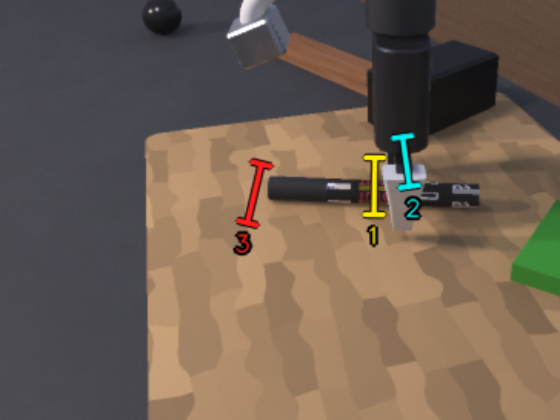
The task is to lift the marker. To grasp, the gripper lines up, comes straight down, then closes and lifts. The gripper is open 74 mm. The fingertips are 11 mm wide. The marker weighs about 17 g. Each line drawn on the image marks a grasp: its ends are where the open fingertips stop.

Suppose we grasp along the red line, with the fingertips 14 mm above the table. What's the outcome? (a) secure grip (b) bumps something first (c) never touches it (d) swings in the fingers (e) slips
c
